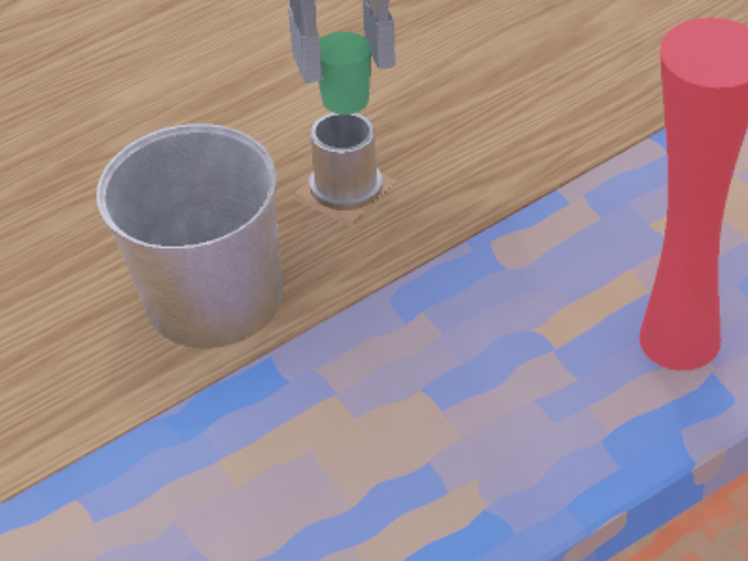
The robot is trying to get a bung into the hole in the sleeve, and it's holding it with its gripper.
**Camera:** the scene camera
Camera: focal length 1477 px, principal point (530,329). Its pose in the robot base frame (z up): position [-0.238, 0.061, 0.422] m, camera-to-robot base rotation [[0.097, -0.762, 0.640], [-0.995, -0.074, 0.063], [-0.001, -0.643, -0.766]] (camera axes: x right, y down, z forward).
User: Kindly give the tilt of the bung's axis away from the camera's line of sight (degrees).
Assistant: 52°
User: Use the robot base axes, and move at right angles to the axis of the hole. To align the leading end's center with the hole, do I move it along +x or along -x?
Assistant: -x
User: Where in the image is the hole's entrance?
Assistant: (342,130)
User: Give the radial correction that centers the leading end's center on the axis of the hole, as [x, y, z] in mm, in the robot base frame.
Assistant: [-5.7, 0.8, 0.4]
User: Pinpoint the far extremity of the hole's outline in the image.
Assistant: (341,114)
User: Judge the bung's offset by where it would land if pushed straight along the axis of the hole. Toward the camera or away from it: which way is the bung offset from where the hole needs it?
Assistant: Away
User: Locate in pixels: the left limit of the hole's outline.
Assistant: (315,132)
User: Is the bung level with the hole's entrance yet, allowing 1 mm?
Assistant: no
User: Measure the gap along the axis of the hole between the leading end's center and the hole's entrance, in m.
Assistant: 0.0107 m
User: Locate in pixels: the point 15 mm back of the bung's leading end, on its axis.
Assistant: (343,68)
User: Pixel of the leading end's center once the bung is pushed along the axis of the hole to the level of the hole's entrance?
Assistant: (347,121)
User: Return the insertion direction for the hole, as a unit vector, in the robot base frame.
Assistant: [-0.06, 0.03, -1.00]
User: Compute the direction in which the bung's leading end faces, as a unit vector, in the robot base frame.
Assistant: [-0.06, 0.03, -1.00]
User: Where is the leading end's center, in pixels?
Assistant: (345,100)
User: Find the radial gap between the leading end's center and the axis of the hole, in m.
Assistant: 0.0058 m
